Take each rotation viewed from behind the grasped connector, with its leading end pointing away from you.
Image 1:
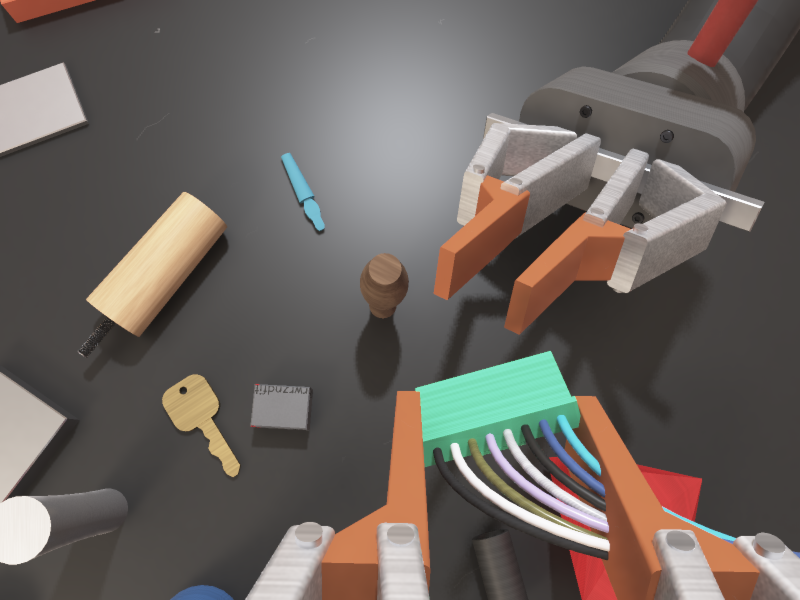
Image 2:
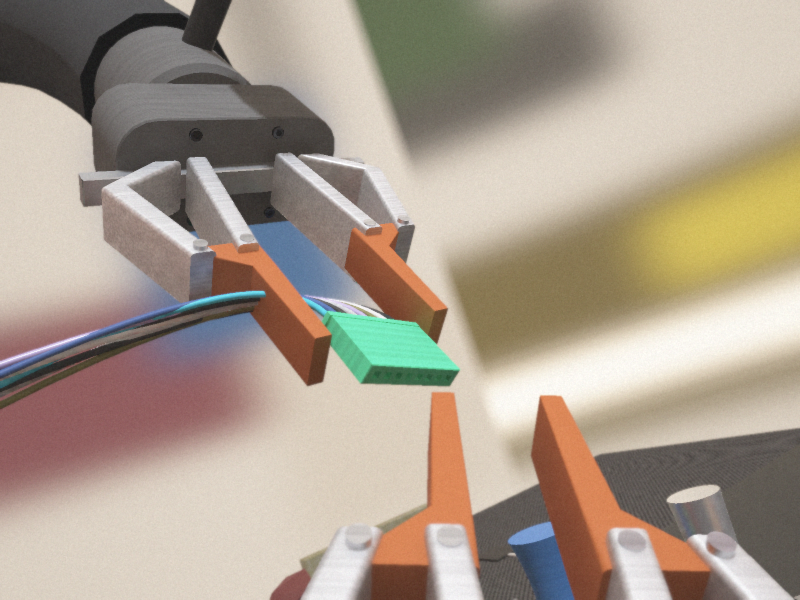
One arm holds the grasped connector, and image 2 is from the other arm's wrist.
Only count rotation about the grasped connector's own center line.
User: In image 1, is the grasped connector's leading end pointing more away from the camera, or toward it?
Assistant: away

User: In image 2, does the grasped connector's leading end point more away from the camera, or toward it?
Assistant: toward

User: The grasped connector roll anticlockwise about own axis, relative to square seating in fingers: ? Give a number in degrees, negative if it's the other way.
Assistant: 20
